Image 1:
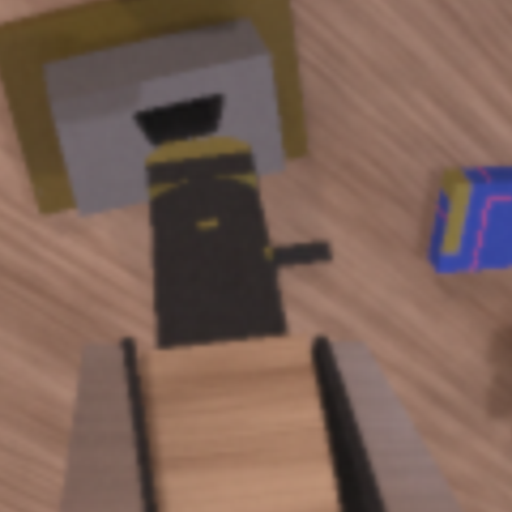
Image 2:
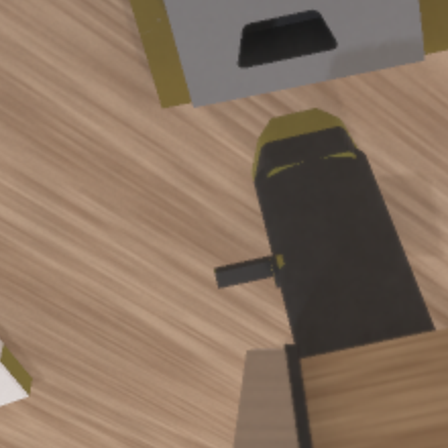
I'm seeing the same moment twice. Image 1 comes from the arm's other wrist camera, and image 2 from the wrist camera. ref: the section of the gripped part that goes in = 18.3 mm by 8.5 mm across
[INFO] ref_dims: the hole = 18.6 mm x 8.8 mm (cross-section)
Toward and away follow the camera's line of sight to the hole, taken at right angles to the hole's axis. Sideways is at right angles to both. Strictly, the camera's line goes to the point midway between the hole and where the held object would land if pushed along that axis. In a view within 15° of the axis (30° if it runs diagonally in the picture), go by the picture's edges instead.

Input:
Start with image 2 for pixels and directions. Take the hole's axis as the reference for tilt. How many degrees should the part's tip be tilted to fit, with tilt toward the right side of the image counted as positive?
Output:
7°

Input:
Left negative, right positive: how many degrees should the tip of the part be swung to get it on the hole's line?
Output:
7°

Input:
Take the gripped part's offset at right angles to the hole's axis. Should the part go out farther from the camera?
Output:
No

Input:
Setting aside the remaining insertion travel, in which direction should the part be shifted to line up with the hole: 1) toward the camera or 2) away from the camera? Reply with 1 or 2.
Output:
1

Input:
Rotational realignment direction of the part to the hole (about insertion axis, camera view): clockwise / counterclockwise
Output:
counterclockwise

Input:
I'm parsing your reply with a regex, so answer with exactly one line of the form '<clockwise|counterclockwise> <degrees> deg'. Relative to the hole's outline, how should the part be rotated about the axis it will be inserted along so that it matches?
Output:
counterclockwise 2 deg
